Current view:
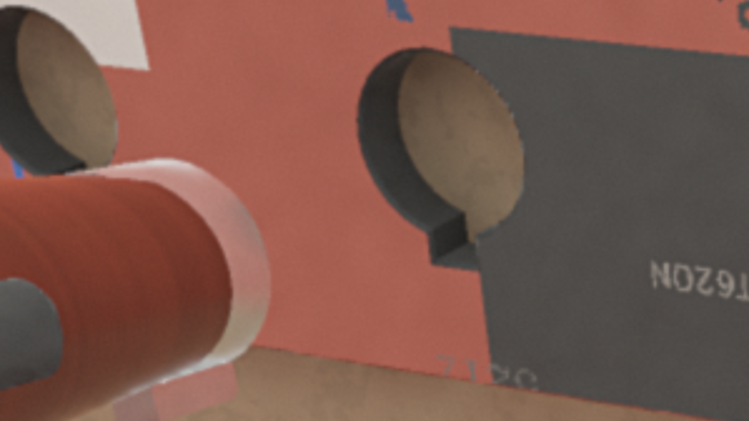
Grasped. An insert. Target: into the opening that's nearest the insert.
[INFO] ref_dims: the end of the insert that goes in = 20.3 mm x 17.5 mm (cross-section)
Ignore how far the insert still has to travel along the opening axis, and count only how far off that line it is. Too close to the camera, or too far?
Too far.
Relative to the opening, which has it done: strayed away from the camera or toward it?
away
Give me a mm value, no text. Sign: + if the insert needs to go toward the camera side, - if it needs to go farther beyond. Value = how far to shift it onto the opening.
5.9
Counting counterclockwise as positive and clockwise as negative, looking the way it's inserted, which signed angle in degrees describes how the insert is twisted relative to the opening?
10°
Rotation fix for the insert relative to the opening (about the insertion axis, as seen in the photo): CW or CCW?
CW
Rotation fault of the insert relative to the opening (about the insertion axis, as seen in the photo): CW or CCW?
CCW
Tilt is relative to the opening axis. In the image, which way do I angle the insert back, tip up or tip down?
Tip up
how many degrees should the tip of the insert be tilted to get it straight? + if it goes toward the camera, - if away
+4°
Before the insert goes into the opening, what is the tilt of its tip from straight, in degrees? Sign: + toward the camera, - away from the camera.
-4°
